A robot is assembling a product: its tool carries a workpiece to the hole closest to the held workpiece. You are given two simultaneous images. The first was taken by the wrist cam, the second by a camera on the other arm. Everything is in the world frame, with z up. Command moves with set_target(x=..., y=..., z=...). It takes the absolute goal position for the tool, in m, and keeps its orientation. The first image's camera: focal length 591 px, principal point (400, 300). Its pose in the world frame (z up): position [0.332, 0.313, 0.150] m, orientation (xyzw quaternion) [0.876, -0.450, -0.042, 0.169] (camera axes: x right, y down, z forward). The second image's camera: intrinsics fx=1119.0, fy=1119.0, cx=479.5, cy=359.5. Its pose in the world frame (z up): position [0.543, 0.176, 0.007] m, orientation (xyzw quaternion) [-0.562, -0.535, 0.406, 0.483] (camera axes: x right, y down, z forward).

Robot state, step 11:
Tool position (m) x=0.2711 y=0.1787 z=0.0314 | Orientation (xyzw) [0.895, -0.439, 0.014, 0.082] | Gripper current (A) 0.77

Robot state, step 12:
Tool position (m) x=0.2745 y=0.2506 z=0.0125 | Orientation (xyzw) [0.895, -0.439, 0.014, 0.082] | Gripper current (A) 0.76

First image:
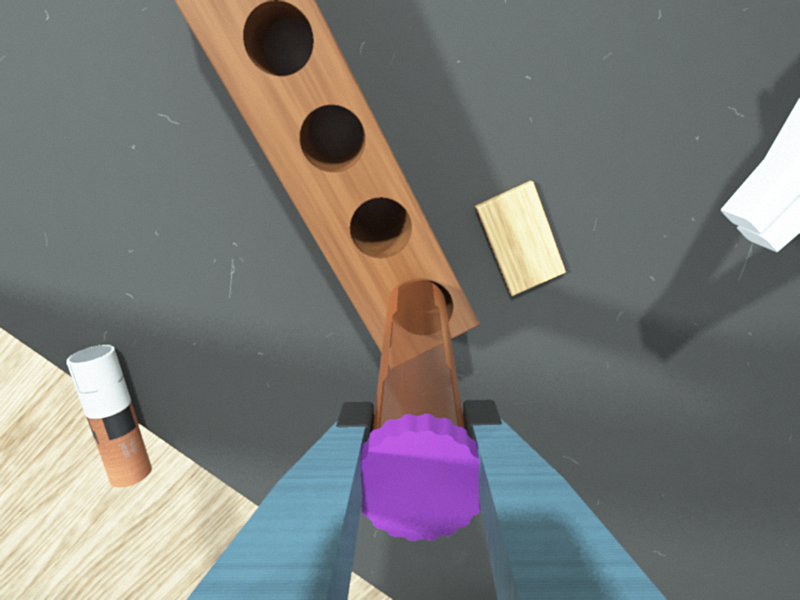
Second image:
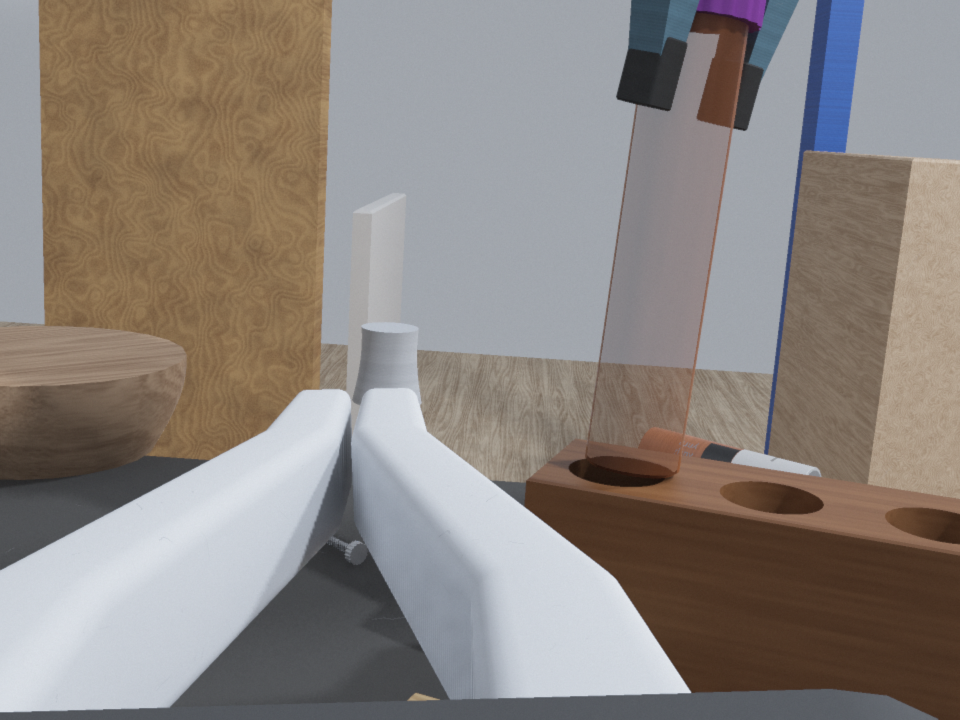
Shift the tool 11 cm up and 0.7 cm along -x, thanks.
set_target(x=0.2675, y=0.2506, z=0.1225)

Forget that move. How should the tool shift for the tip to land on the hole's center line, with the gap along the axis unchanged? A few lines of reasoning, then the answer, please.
Now at x=0.2745 y=0.2506 z=0.0125
Move by x=0.0006 y=-0.0037 z=0.0000
x: 0.2745 + 0.0006 = 0.2751
y: 0.2506 - 0.0037 = 0.2469
z: 0.0125 + 0.0000 = 0.0125
=> set_target(x=0.2751, y=0.2469, z=0.0125)
